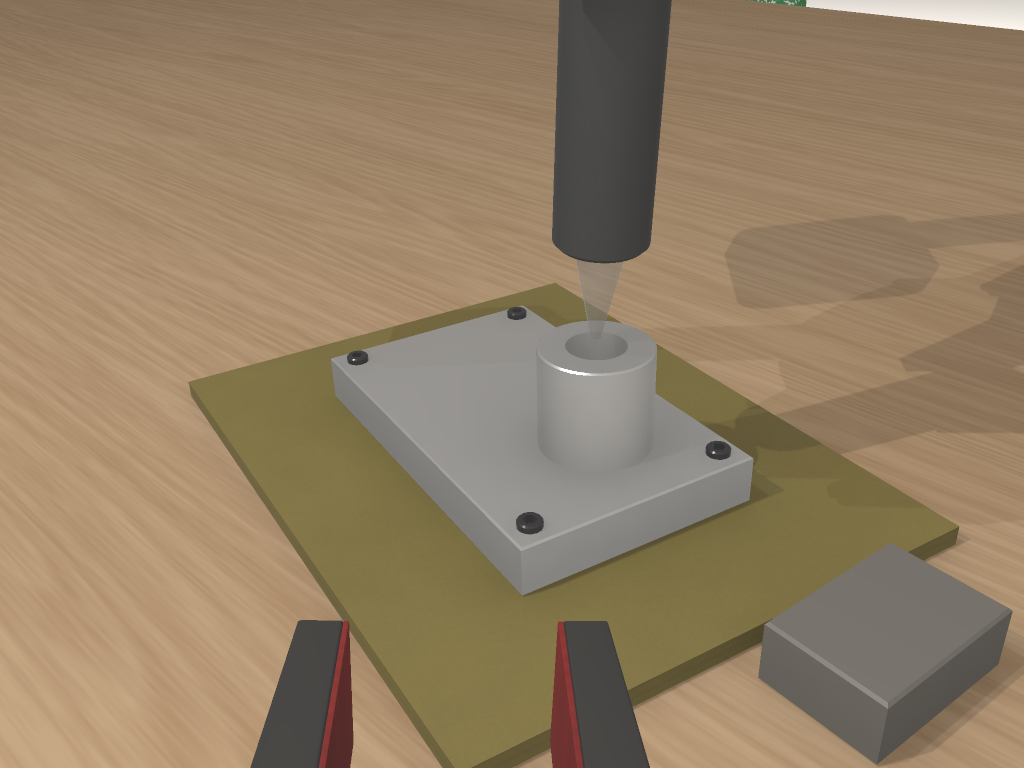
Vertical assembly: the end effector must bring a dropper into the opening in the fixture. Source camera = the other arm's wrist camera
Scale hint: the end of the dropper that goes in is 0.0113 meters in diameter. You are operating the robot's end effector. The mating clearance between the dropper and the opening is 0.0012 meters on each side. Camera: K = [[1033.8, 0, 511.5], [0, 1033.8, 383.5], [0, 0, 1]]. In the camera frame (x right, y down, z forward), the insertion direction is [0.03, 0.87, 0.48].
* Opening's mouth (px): (596, 345)
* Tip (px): (595, 336)
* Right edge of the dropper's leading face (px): (600, 337)
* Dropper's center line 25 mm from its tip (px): (601, 230)
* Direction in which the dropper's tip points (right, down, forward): [-0.01, 0.84, 0.54]
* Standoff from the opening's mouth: 1.6 mm
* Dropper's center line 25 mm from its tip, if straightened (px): (596, 227)
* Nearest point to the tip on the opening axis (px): (596, 339)
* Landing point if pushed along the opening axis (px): (595, 343)
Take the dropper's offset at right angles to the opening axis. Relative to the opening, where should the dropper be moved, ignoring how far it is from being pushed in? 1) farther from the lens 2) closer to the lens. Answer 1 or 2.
2
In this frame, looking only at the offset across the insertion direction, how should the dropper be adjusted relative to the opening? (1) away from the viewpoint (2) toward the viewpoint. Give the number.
2
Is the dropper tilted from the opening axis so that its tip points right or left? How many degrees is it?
2.3 deg left
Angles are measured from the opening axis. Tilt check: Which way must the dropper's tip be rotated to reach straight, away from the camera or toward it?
The tip must be rotated 3.6° toward the camera.
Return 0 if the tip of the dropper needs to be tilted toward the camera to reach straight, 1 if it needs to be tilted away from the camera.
0
